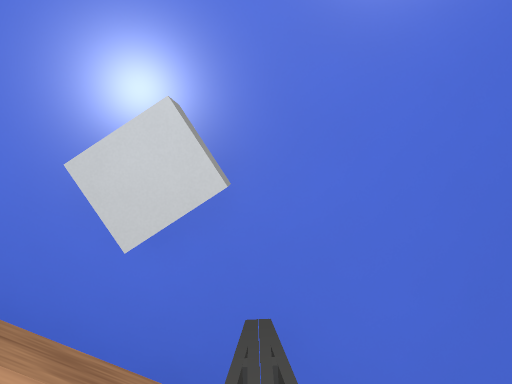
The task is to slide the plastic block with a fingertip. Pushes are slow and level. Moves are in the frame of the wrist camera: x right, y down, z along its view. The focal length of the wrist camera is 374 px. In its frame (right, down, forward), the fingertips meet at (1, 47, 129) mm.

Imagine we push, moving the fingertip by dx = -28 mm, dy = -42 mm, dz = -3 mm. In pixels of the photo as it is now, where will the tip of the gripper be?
(174, 204)

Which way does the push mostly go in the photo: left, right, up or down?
up

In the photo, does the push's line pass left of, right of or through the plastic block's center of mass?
Through it

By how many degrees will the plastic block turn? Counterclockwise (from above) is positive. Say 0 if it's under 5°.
0

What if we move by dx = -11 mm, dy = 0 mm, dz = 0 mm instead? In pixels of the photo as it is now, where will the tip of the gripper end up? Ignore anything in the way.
(225, 327)
